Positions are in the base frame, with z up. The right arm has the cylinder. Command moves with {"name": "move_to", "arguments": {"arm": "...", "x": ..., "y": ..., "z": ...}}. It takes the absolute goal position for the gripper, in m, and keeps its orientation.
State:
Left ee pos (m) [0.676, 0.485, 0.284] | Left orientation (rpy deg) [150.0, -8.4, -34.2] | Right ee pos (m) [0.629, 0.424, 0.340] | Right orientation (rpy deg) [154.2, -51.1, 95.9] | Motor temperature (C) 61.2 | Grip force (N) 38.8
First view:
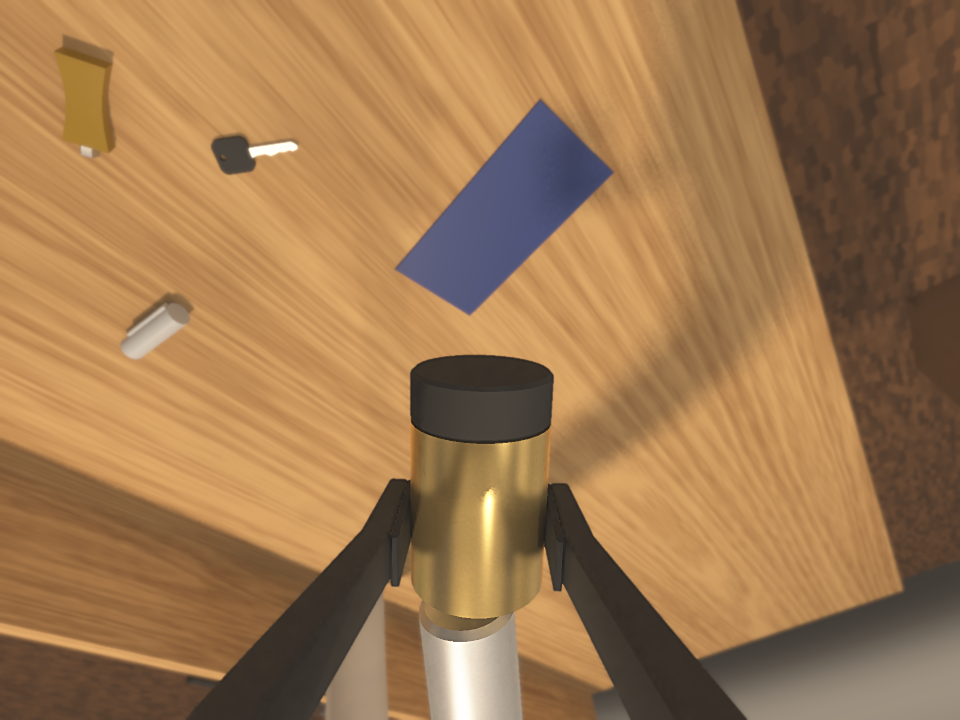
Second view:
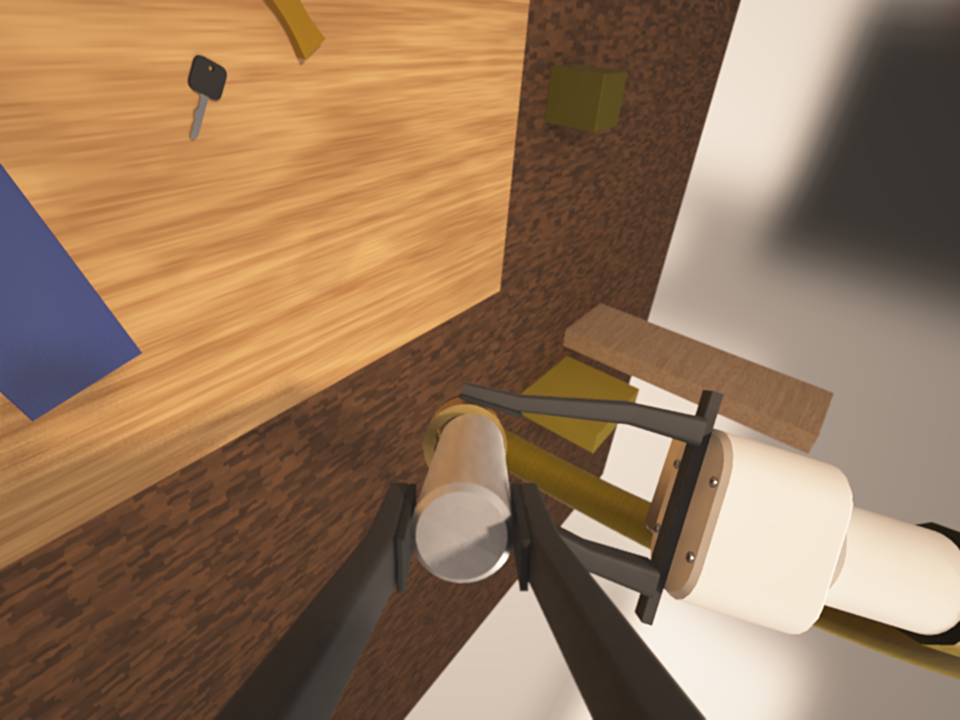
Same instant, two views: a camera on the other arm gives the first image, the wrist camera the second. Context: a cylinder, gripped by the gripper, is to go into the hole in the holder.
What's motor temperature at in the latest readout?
61.2 C
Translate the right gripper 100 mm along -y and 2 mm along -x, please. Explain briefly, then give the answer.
Now at [0.629, 0.424, 0.340]
Move by [-0.002, -0.100, 0.000]
x: 0.629 - 0.002 = 0.627
y: 0.424 - 0.100 = 0.324
z: 0.340 + 0.000 = 0.340
Final answer: {"name": "move_to", "arguments": {"arm": "right", "x": 0.627, "y": 0.324, "z": 0.340}}
